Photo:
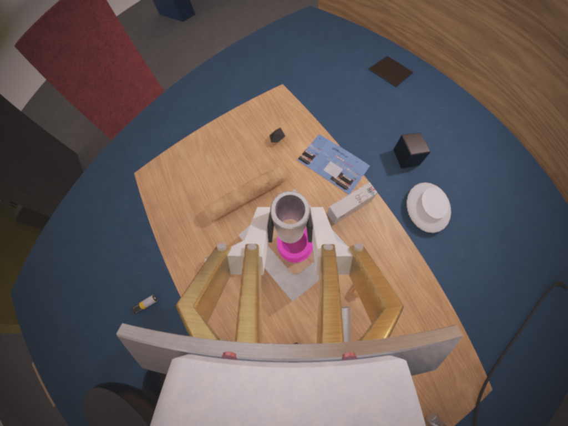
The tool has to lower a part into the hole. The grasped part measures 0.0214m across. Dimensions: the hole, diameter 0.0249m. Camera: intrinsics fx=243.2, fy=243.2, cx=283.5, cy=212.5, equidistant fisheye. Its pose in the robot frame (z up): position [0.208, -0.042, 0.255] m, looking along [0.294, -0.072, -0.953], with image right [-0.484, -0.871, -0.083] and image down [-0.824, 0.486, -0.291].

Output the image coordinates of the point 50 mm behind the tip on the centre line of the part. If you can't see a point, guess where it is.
(290, 213)
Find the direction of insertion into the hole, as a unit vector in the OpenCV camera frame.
[0.08, 0.29, 0.95]
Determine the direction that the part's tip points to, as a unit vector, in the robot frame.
[0.07, 0.03, -1.00]
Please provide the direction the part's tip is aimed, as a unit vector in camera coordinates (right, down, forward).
[0.02, 0.25, 0.97]
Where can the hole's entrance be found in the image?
(294, 241)
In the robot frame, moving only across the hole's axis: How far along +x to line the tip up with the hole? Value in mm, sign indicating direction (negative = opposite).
-0.4
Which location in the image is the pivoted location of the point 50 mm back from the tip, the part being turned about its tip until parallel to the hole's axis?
(284, 209)
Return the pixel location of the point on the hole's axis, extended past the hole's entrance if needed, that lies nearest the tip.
(291, 229)
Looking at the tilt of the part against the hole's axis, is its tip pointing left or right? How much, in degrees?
Left, 3 degrees
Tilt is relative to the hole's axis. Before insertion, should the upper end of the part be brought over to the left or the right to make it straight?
left
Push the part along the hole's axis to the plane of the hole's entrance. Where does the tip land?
(293, 241)
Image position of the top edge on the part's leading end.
(290, 216)
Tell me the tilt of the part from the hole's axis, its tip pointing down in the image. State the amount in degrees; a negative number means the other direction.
-2
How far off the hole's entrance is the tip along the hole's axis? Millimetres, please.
Hard to tell from nearly end-on: probably 45 to 70 mm. A look from the side would settle it.
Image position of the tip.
(290, 229)
